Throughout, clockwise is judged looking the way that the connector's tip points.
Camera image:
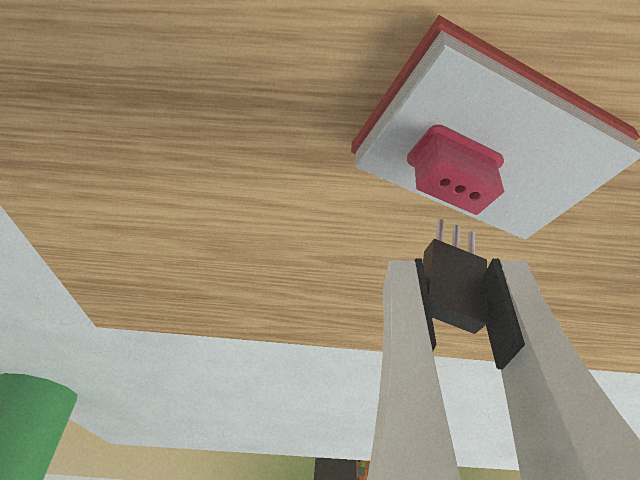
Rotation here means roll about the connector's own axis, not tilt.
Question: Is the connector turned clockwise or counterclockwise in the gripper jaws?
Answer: Clockwise
